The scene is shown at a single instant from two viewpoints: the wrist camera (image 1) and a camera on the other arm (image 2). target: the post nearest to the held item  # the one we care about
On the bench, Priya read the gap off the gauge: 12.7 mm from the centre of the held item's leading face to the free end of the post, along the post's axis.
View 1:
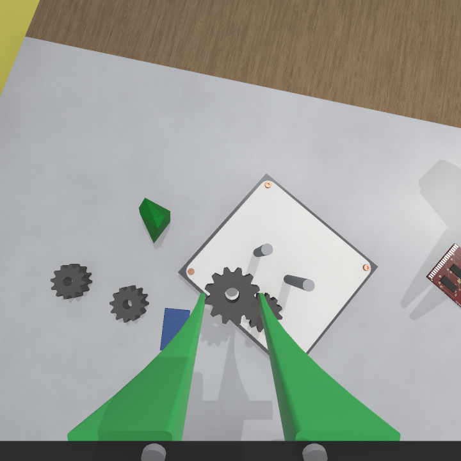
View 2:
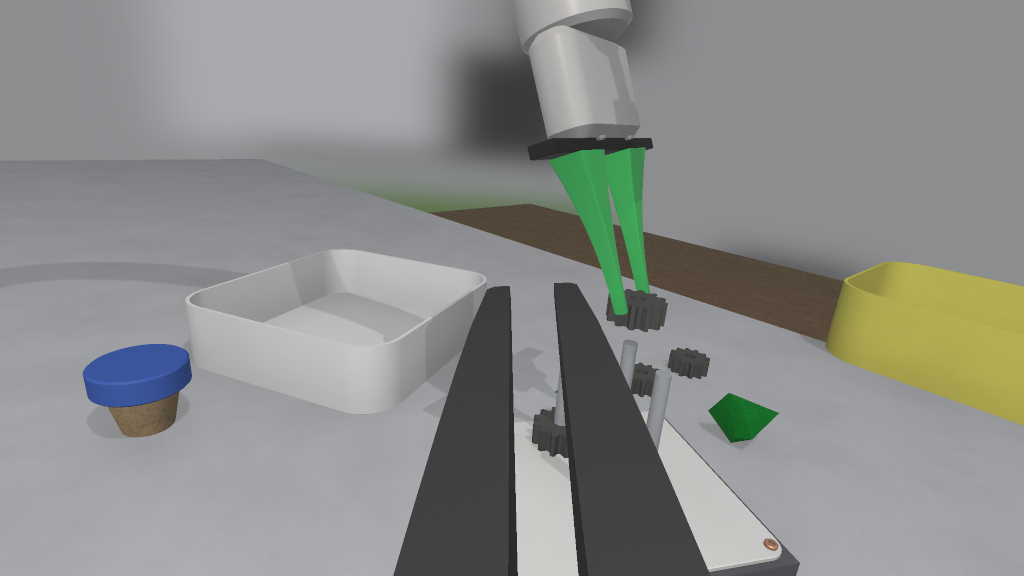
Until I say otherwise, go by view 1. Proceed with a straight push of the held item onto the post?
Yes. It's lined up and straight, so guide it straight on.
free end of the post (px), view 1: x=231, y=290
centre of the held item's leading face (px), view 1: x=231, y=292
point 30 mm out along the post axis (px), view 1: x=232, y=297
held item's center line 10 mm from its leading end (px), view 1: x=232, y=295
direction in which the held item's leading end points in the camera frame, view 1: [0.00, 0.12, 0.99]
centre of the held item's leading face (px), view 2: x=634, y=320
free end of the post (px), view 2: x=630, y=342
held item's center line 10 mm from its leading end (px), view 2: x=637, y=302
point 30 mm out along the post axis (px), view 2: x=639, y=288
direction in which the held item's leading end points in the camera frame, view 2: [-0.07, 0.94, 0.32]
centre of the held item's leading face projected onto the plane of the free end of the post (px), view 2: x=630, y=342
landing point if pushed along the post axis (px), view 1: x=231, y=290
